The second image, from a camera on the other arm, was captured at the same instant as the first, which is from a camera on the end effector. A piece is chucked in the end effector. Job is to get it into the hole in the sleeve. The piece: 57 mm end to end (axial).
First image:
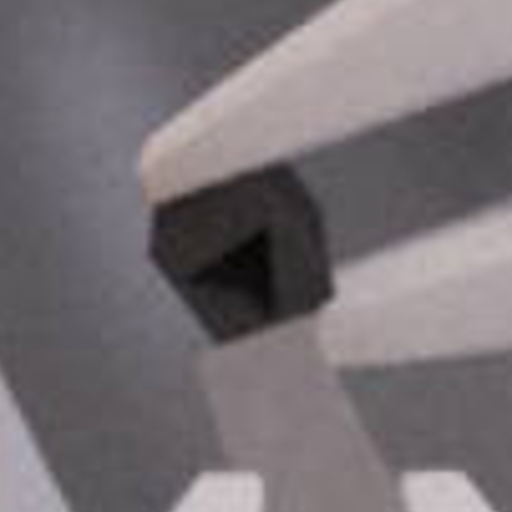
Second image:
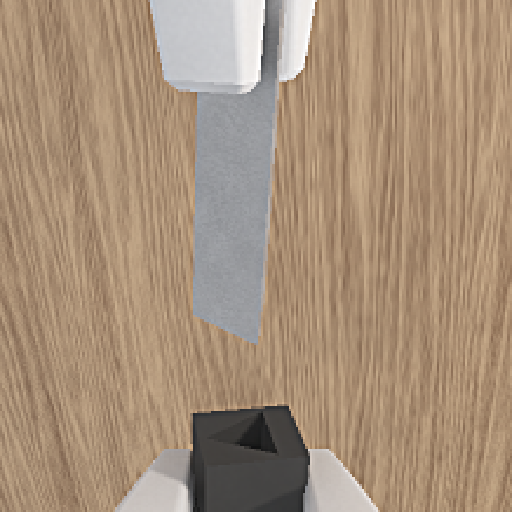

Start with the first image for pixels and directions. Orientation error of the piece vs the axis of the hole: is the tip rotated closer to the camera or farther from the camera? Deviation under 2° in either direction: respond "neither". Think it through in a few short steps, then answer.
If it were straight, the piece would be seen about 24° from end-on
It's seen about 21° from end-on
Its tail end leans 24 - 21 = 3° closer to the camera, so its tip points farther from the camera
Answer: Farther

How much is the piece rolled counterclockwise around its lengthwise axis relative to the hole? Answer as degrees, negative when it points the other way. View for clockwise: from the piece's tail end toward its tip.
-17

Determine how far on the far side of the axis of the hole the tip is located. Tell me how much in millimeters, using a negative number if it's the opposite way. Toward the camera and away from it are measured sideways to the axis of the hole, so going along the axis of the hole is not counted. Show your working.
The first image: tip at (259, 365), hole at (242, 276)
The second image: tip at (238, 319), hole at (248, 434)
Let g be the gap along the axis, d the offset away from the first image's camera, and s the offset to the right in the first image
s ≈ 1.4 mm
In the first image it looks 9.2 mm out along the axis: 0.35 g + 0.94 d - 0.01 s = 9.2
In the second image it looks 16.9 mm out along the axis: 0.81 g + 0.2 d - 0.55 s = 16.9
Solving: g = 21.4 mm, d = 1.8 mm
Answer: 1.8

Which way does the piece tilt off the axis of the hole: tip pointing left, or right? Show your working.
Tip at (259, 365)
30 mm back along its center line: (307, 477)
If it were straight, that would be at (268, 502)
The difference has a component of 40.4 px right
At about 11.6 px/mm, that's 40.4 / 11.6 = 3.5 mm
Its tail end leans asin(3.5 / 30) = 7° that way, so its tip points left
Answer: Left

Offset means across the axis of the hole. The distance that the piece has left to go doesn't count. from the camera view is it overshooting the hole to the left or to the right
to the right
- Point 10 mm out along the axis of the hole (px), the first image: (244, 308)
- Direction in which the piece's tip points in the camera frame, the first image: [-0.18, -0.17, 0.97]
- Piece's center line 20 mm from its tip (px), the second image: (244, 198)
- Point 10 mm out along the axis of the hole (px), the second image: (250, 382)
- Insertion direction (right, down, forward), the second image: [-0.03, 0.91, 0.41]
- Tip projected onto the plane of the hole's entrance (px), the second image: (235, 436)
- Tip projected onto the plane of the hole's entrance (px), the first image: (255, 290)
